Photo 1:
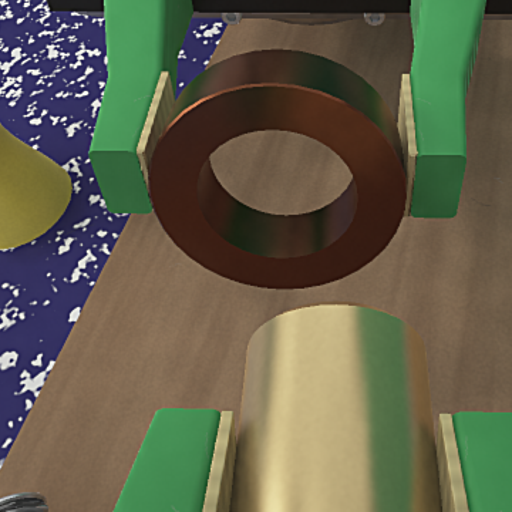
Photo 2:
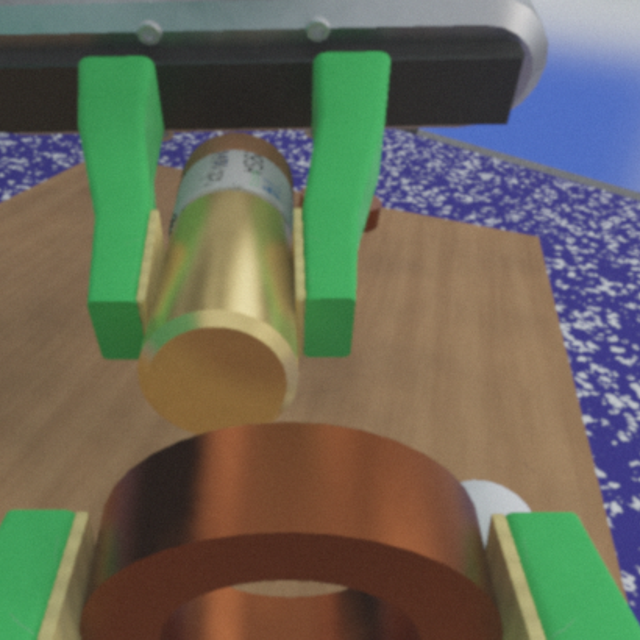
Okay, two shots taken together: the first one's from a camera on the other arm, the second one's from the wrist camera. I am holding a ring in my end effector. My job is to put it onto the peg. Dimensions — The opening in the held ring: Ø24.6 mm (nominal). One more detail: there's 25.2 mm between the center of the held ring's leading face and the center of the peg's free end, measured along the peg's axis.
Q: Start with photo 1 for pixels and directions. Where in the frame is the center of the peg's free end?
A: (336, 344)

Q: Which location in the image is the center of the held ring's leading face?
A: (277, 198)

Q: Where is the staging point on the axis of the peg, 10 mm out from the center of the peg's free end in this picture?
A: (336, 279)

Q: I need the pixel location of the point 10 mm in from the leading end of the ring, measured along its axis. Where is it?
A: (282, 160)

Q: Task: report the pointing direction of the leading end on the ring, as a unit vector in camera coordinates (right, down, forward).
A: [-0.03, 0.56, -0.83]

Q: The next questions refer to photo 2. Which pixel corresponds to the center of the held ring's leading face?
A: (288, 539)

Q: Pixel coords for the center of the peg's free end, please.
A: (217, 384)

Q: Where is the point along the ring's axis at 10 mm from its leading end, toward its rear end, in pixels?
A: (289, 636)

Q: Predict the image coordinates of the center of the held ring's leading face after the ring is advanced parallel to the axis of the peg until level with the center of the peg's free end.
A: (285, 385)

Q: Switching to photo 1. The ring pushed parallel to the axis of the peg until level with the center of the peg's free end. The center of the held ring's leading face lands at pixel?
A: (263, 345)

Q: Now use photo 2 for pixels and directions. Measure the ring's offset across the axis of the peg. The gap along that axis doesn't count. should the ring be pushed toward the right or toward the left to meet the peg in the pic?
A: toward the left

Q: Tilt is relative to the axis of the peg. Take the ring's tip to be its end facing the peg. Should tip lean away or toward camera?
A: away

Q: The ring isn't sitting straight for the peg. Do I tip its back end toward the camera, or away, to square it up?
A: Toward

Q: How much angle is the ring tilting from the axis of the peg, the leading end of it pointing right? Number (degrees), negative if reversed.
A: +0.1

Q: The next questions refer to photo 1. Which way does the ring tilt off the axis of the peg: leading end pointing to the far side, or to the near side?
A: Near side

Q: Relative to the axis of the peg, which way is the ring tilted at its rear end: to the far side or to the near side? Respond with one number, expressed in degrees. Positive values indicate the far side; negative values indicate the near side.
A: +9.3

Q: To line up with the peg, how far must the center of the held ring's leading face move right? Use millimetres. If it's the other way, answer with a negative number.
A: +9

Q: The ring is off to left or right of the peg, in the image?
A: Left
